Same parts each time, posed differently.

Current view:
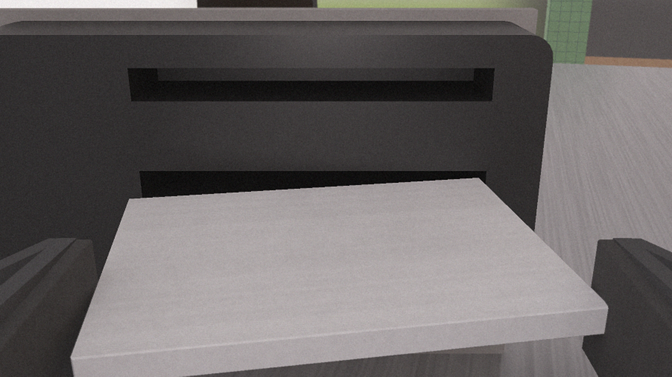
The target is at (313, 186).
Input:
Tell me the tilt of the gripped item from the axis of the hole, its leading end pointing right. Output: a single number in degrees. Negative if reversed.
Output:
-9

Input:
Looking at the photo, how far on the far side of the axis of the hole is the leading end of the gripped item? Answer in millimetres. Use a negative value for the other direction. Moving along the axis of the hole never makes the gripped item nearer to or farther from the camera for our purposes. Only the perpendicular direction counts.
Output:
0

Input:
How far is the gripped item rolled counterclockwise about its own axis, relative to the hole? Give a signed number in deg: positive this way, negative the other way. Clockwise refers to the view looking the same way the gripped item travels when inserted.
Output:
0
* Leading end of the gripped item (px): (311, 197)
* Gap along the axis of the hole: 6 mm

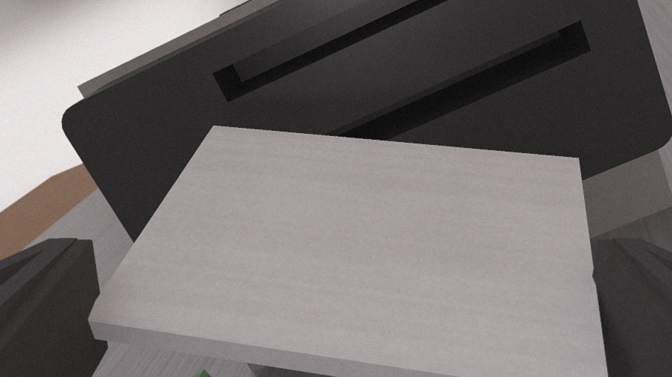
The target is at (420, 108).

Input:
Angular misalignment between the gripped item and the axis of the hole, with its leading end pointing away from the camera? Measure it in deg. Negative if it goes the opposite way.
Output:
-13

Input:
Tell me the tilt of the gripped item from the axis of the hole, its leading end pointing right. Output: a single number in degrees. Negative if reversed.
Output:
16

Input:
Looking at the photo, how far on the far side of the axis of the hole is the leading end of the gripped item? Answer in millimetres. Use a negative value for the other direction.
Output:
2

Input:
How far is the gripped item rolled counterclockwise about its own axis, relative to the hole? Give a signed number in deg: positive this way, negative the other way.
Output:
-25
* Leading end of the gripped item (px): (386, 149)
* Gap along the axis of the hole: 13 mm

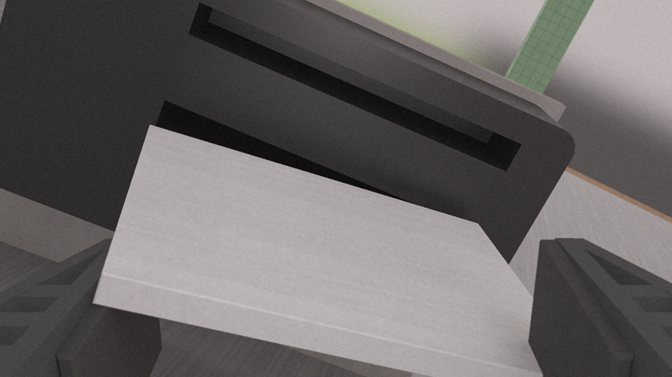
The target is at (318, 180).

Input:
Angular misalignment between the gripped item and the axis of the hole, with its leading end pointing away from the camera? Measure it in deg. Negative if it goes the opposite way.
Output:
-3

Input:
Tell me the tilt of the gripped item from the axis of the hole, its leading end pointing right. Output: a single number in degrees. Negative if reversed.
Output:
-10

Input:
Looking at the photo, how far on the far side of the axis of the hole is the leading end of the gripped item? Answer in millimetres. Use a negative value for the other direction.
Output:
-2

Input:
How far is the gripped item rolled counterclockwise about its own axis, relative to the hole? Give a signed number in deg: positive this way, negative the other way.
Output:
2
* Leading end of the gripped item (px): (322, 187)
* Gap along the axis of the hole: 10 mm

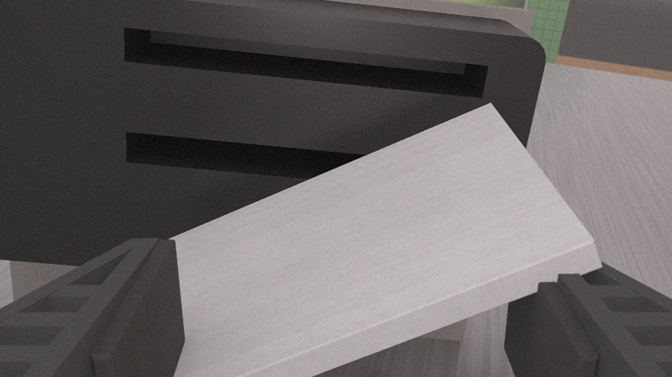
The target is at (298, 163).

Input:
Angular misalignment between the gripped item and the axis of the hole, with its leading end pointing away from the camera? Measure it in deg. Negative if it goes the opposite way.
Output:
-3

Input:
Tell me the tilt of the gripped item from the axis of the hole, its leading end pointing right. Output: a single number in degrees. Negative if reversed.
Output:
-2

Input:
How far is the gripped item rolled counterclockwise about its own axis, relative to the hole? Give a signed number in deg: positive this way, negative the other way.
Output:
30
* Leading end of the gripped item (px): (328, 181)
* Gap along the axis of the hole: 8 mm

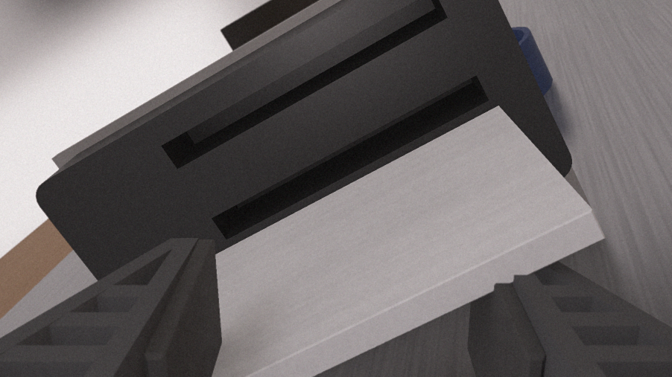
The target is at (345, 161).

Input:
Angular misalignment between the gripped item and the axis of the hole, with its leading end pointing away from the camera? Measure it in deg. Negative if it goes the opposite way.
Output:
0

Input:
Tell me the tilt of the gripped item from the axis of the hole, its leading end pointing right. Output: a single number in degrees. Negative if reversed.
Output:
0

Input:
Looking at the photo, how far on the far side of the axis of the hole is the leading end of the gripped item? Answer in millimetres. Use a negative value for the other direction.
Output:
-1

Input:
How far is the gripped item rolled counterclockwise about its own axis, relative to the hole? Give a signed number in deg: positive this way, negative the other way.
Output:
0
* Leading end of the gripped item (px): (345, 197)
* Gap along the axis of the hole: 23 mm

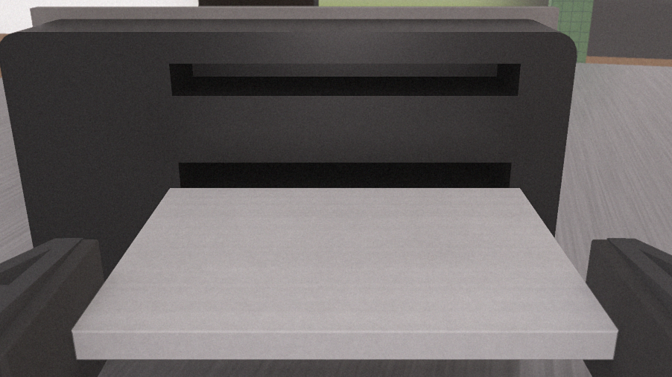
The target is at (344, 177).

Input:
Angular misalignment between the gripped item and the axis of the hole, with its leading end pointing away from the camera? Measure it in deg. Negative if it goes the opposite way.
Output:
0

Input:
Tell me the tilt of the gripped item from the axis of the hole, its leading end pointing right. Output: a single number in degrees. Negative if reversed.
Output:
0

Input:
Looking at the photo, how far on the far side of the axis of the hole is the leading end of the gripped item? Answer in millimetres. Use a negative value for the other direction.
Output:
0

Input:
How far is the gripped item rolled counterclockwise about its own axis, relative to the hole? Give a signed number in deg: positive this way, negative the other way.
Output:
0
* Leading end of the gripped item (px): (344, 197)
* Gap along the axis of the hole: 11 mm

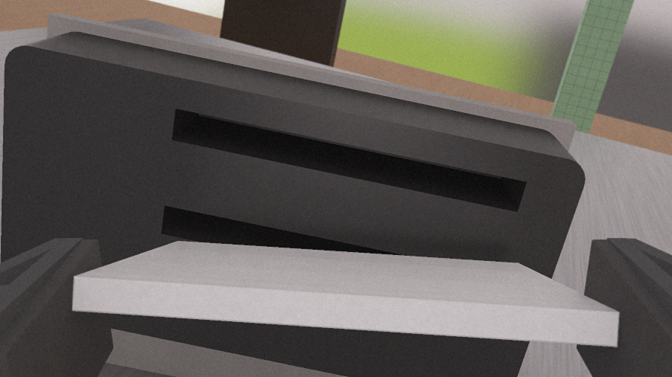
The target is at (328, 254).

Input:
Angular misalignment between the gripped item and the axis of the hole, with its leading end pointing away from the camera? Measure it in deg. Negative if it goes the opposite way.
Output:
20

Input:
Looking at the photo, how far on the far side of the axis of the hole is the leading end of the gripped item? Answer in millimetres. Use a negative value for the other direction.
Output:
-1

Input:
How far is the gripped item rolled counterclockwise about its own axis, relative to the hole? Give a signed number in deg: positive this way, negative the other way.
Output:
8
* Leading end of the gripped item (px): (347, 262)
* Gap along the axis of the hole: 5 mm

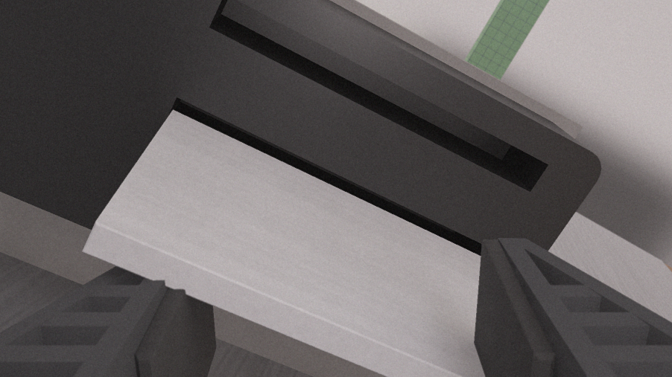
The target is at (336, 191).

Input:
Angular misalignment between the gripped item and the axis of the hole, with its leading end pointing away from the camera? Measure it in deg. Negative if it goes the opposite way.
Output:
0

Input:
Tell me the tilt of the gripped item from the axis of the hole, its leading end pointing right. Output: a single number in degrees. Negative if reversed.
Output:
0

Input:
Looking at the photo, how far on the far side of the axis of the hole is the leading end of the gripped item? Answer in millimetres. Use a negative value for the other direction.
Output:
0

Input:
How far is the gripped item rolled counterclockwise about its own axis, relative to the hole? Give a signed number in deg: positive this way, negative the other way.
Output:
0
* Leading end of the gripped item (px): (331, 196)
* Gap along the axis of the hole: 1 mm
